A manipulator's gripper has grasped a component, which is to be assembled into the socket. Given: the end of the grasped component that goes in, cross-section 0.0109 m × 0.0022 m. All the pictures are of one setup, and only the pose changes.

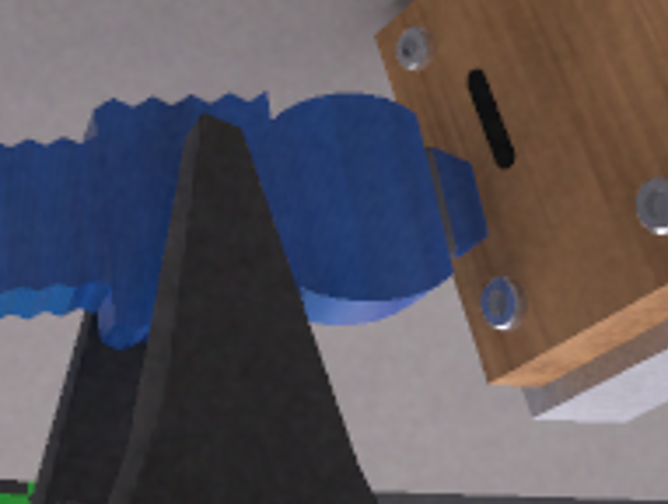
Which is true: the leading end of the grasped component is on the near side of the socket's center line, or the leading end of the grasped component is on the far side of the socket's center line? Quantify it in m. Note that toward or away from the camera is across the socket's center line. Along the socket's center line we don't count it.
0.0003 m to the near side
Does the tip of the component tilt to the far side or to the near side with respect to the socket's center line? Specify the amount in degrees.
19 deg to the near side
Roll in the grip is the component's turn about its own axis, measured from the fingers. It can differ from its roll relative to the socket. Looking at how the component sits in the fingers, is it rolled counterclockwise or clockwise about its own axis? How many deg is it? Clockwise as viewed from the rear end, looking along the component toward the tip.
29 deg clockwise
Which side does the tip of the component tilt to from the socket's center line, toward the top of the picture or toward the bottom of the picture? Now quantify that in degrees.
13 deg up
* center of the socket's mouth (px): (490, 117)
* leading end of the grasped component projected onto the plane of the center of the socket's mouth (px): (481, 200)

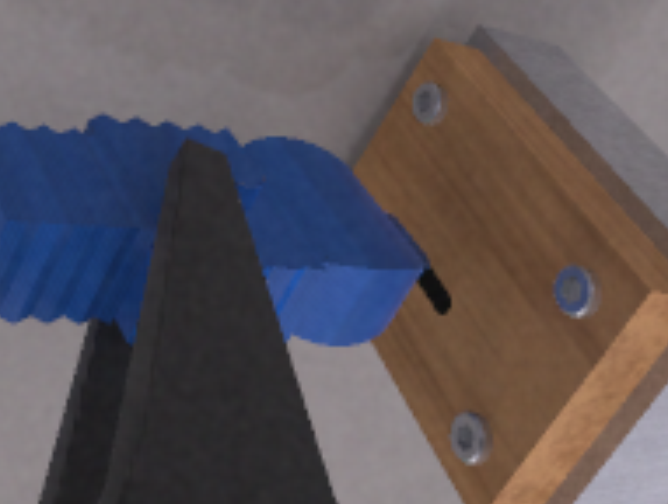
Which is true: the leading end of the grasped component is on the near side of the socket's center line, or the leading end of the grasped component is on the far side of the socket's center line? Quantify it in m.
0.0018 m to the near side
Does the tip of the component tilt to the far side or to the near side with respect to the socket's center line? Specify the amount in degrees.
4 deg to the far side
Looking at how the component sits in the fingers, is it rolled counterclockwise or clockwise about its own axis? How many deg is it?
5 deg counterclockwise
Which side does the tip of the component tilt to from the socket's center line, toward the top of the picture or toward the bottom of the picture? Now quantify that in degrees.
4 deg up
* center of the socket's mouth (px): (422, 272)
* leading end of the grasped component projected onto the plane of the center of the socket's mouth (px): (436, 246)

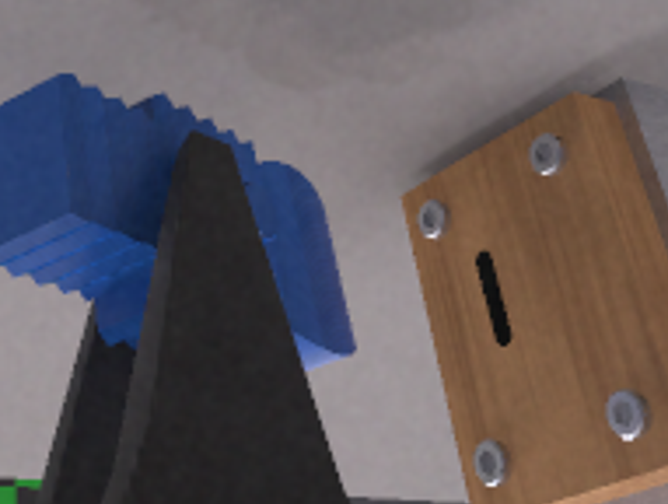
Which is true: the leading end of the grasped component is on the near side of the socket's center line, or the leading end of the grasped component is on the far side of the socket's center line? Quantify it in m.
0.0025 m to the far side
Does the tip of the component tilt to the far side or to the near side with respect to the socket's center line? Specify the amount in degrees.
19 deg to the far side
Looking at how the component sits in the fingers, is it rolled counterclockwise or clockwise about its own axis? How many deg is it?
21 deg clockwise
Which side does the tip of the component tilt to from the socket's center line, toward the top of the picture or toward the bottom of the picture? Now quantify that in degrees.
8 deg down
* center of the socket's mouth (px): (493, 297)
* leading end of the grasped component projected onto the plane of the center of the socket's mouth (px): (477, 316)

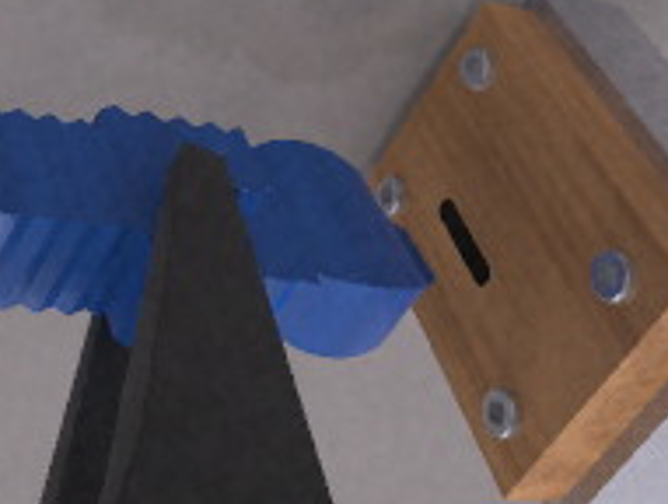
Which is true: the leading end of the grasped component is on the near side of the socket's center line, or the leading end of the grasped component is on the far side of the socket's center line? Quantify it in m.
0.0013 m to the far side
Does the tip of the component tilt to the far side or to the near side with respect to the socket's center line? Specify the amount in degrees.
6 deg to the far side
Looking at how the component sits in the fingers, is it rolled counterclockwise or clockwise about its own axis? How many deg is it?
0 deg
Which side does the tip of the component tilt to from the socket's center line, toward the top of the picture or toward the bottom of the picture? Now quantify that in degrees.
0 deg
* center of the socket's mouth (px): (463, 240)
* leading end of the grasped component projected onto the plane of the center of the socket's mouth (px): (454, 261)

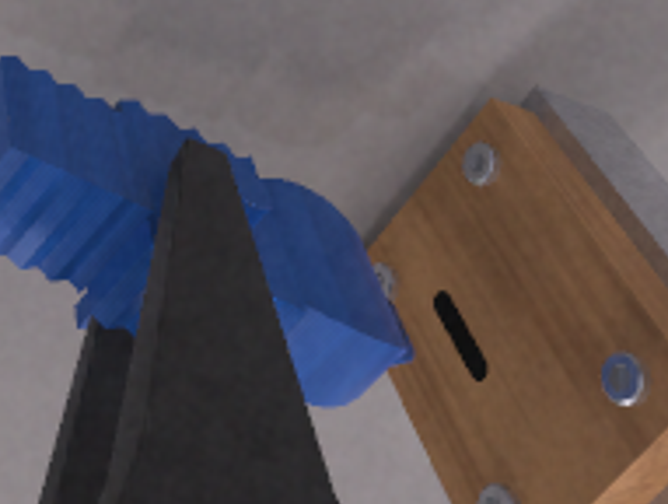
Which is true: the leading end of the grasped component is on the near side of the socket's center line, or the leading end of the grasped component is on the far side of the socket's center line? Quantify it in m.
0.0010 m to the near side
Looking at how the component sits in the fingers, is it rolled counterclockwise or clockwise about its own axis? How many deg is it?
1 deg counterclockwise
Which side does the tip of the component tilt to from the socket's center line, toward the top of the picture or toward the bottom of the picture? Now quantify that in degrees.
9 deg down
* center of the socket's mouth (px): (459, 334)
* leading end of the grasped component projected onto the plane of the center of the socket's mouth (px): (465, 345)

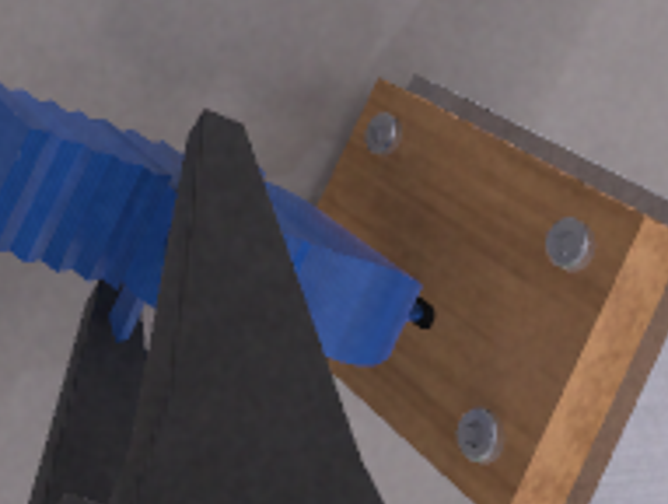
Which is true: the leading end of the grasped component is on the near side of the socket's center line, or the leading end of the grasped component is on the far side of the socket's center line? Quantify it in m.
0.0001 m to the near side
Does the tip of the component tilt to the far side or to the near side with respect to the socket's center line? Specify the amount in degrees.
0 deg
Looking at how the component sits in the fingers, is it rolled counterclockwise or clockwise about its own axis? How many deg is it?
22 deg counterclockwise
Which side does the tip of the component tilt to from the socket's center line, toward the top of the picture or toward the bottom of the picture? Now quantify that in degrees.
0 deg
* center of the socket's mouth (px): (398, 296)
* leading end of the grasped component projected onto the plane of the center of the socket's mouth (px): (399, 298)

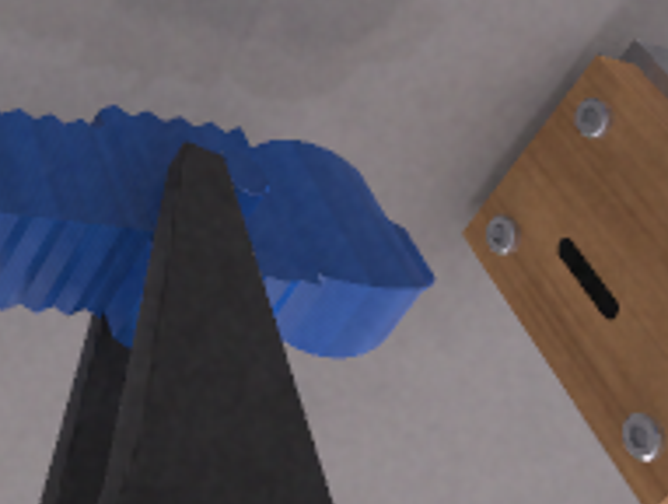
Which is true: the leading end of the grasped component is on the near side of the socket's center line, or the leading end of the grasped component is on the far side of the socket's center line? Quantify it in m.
0.0000 m
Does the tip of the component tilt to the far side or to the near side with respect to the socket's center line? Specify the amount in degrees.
0 deg
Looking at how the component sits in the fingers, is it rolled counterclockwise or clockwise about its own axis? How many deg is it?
0 deg
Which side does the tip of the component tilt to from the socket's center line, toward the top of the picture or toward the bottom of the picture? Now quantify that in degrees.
0 deg
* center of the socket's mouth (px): (587, 277)
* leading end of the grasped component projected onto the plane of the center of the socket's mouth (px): (587, 277)

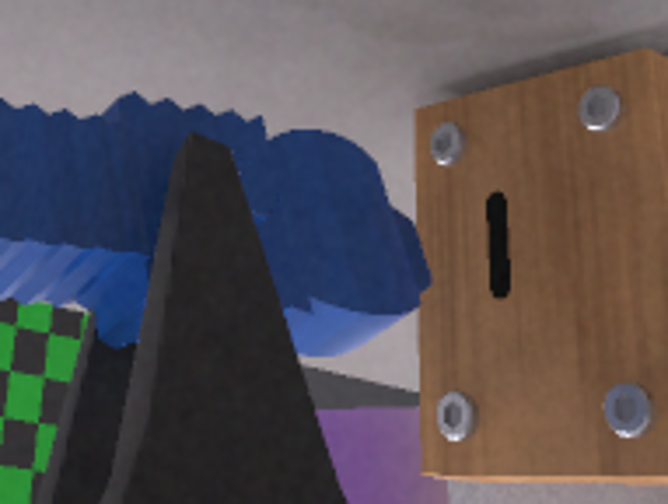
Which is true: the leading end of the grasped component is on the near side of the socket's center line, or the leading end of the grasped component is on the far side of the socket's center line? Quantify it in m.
0.0042 m to the far side
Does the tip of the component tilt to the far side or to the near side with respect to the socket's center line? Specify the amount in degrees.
4 deg to the near side
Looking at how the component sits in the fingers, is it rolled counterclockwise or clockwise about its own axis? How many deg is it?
17 deg clockwise
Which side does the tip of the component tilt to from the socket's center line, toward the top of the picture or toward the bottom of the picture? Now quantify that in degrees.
7 deg up
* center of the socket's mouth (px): (498, 244)
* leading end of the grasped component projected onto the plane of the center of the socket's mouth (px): (460, 265)
